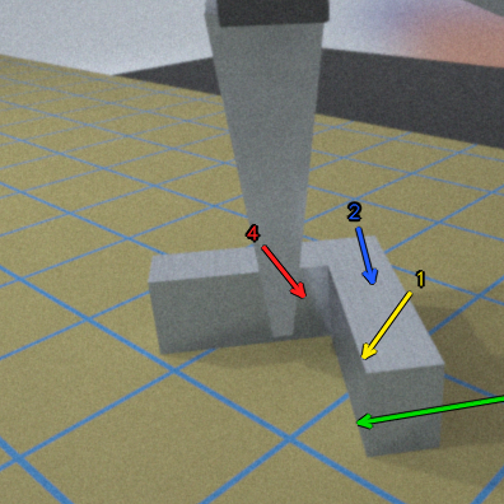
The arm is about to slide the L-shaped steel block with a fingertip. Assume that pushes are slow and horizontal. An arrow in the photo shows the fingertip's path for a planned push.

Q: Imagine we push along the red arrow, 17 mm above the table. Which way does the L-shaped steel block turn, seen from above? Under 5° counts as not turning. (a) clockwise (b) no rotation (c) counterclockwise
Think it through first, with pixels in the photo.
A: The push goes from [264, 247] to [302, 295].
In the photo, it goes mostly down.
The center of mass is at [314, 315]. Projected to the push's height, it's at [314, 309].
The push's line passes through the center of mass.
Pushing down, through the center of mass, slides it with almost no turn.
Answer: b
